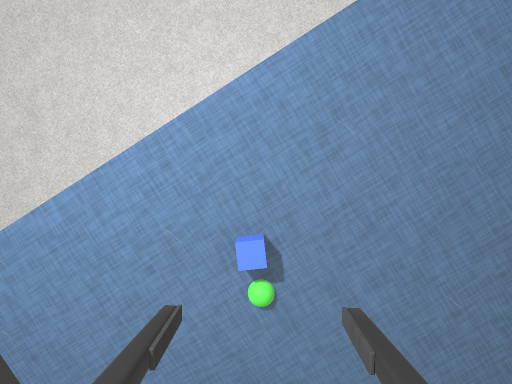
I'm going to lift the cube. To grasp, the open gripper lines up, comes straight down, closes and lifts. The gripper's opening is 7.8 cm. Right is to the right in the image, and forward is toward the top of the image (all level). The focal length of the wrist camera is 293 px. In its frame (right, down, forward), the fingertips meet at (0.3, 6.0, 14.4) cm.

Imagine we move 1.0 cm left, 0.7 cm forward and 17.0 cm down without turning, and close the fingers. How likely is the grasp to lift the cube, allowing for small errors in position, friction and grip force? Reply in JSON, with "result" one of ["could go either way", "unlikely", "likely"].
{"result": "unlikely"}

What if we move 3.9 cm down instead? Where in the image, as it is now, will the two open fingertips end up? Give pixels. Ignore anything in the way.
(199, 283) and (324, 285)

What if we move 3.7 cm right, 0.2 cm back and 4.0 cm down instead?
(259, 286) and (384, 288)

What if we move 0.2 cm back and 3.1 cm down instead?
(196, 291) and (327, 292)

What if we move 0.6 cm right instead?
(195, 312) and (355, 315)

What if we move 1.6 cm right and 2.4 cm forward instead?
(214, 264) and (376, 266)

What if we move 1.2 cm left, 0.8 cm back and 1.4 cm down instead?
(166, 313) and (310, 315)

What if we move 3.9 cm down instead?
(199, 283) and (324, 285)
